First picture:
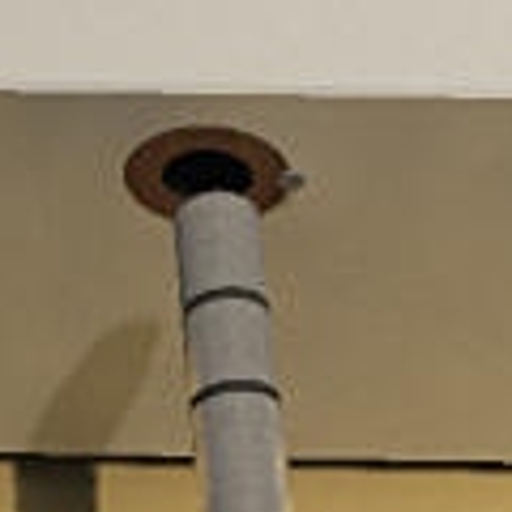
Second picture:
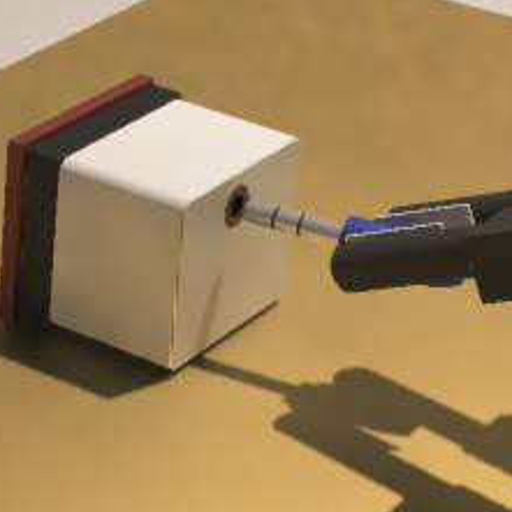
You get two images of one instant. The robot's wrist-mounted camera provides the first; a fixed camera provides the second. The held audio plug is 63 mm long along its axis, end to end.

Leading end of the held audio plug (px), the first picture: (214, 208)
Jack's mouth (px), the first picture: (207, 176)
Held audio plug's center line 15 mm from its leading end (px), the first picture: (232, 384)
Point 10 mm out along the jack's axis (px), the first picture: (203, 289)
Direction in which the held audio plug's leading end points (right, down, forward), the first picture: [-0.09, -0.71, 0.70]
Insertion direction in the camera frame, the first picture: [0.03, -0.71, 0.70]
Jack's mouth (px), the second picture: (236, 206)
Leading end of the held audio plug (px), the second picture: (246, 209)
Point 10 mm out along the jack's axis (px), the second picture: (267, 216)
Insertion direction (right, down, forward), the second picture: [-0.81, -0.26, 0.52]
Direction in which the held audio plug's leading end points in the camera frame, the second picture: [-0.87, -0.24, 0.43]
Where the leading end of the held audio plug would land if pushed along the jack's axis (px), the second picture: (237, 206)
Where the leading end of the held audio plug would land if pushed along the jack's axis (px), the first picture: (215, 178)
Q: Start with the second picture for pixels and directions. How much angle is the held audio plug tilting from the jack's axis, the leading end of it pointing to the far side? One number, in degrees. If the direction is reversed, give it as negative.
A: -5.8
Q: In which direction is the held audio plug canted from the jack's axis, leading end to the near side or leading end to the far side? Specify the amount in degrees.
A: 5.8° to the near side
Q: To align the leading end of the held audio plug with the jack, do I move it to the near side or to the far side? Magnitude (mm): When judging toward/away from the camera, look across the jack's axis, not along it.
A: 0.7 mm to the near side
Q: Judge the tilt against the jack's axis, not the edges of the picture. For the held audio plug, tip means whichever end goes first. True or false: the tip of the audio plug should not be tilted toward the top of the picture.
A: False
